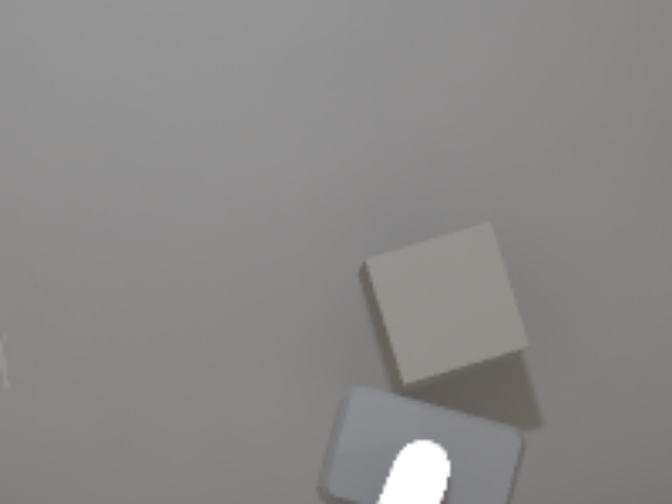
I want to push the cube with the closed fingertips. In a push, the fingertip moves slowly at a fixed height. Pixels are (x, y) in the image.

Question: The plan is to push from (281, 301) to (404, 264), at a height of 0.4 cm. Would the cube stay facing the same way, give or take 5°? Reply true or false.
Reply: false
